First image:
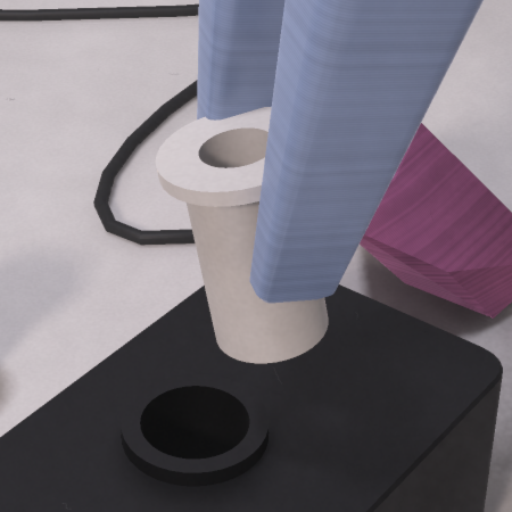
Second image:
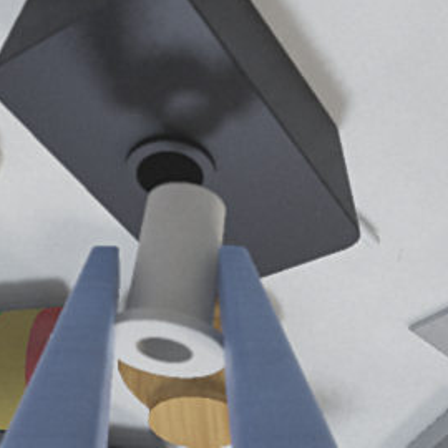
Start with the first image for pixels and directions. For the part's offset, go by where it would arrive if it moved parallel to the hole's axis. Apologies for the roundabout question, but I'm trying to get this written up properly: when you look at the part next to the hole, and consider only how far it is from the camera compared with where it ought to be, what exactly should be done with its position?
Move it farther from the camera
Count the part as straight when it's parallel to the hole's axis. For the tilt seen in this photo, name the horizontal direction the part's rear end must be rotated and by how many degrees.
Right, 9.8°
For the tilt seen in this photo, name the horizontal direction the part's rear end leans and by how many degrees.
Left, 9.8°
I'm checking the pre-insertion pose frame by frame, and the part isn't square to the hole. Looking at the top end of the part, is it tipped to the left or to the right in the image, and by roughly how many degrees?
To the left, about 9.8°
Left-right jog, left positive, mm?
10 mm
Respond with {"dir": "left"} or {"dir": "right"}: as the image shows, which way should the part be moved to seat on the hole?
{"dir": "left"}
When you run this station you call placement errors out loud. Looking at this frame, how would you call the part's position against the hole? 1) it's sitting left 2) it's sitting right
2
